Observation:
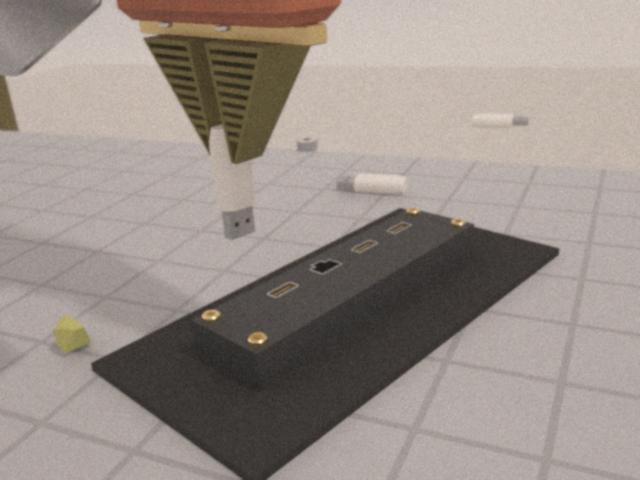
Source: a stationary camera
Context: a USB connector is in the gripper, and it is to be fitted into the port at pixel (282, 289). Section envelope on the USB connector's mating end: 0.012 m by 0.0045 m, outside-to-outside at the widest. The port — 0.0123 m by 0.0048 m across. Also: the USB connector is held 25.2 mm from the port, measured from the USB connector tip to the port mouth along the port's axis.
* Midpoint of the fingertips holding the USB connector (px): (236, 156)
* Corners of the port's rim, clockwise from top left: (267, 293), (289, 282), (297, 285), (276, 297)
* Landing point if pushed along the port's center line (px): (247, 291)

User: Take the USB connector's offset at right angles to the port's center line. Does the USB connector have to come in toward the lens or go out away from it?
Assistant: in

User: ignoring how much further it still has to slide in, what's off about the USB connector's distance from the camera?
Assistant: it's too far

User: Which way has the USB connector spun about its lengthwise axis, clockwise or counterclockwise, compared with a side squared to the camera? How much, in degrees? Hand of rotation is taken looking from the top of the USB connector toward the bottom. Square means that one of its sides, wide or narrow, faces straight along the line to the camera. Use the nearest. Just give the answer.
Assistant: Counterclockwise, 35°
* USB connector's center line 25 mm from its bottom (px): (233, 173)
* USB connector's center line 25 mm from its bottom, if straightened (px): (232, 174)
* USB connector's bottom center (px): (240, 235)
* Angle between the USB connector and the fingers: 3°

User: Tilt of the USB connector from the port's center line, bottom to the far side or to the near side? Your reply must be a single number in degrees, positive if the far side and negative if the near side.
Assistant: -3

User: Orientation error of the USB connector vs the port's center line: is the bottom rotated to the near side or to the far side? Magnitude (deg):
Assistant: Near side, 3°
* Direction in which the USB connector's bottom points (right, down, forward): [0.07, 0.93, 0.36]
